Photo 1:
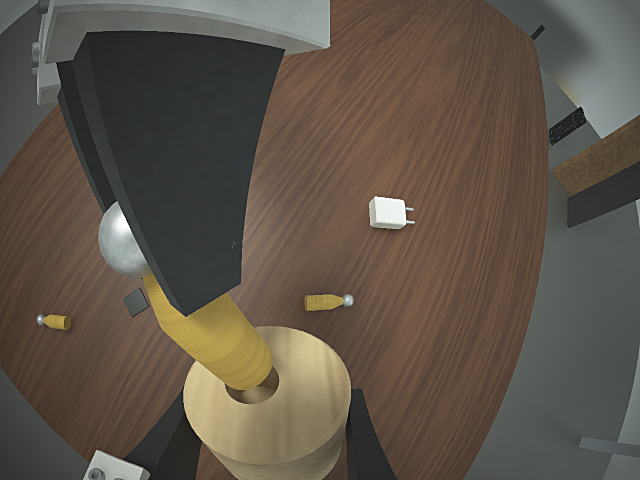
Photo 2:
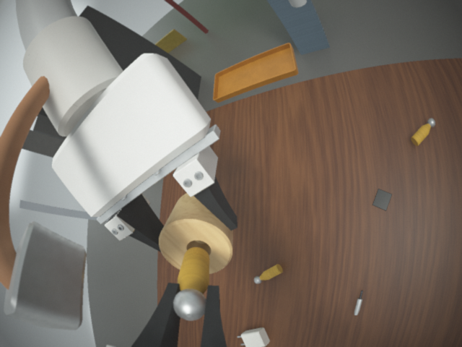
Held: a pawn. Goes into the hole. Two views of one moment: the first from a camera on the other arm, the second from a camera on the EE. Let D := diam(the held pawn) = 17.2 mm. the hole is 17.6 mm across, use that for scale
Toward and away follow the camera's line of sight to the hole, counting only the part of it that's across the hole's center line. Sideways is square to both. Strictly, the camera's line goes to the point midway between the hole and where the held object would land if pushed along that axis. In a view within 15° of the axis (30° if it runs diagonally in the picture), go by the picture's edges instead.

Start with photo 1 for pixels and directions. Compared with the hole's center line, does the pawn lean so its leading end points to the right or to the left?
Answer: Right

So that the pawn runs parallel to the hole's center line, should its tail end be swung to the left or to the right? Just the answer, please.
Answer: Right

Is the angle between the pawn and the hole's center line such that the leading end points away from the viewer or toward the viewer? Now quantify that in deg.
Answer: Away, 4°

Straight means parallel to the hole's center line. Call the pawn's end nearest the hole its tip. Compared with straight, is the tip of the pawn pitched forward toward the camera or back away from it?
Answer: The tip is pitched back away from the camera.
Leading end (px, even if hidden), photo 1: (246, 364)
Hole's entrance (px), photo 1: (251, 380)
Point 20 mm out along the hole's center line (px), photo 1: (239, 339)
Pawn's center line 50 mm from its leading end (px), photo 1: (134, 233)
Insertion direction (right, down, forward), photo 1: [-0.01, 0.88, 0.47]
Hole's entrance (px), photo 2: (198, 249)
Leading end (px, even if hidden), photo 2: (196, 258)
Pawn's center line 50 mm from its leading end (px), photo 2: (190, 305)
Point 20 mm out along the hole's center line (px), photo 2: (193, 270)
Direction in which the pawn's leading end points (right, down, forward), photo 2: [-0.09, -0.05, 0.99]
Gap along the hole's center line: 9.0 mm
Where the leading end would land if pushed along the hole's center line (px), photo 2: (198, 249)
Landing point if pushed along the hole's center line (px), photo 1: (251, 380)
